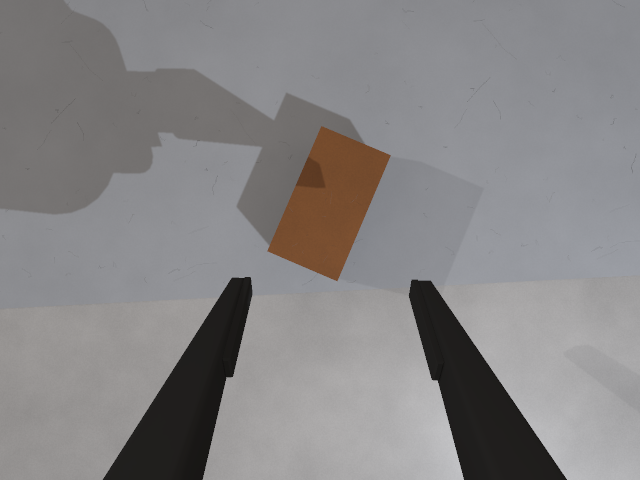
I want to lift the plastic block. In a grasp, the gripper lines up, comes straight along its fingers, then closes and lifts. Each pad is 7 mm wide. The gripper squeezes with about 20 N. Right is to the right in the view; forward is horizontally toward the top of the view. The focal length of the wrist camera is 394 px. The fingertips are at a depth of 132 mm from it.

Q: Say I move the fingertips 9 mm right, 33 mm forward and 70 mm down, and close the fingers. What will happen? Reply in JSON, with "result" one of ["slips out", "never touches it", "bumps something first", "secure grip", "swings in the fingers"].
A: {"result": "bumps something first"}
